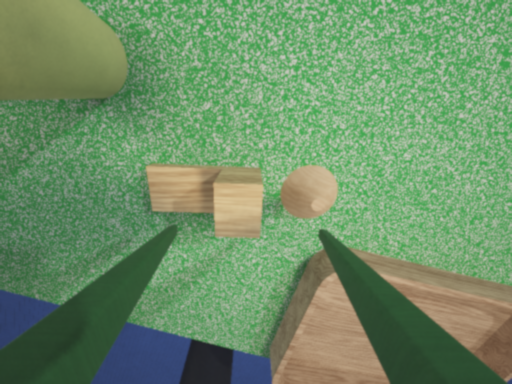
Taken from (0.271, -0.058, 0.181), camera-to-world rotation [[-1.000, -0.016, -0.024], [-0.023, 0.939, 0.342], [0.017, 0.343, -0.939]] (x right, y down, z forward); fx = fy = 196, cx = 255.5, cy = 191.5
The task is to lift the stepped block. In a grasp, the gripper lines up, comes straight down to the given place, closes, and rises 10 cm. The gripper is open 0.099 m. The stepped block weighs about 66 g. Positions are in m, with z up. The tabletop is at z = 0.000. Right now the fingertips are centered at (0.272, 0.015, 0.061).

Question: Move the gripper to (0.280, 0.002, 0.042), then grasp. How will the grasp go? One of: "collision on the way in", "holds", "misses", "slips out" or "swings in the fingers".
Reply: holds

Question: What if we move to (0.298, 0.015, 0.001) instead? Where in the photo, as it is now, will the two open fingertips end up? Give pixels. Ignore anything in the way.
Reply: (172, 197) and (273, 200)

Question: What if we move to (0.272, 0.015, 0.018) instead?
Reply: (194, 204) and (303, 207)
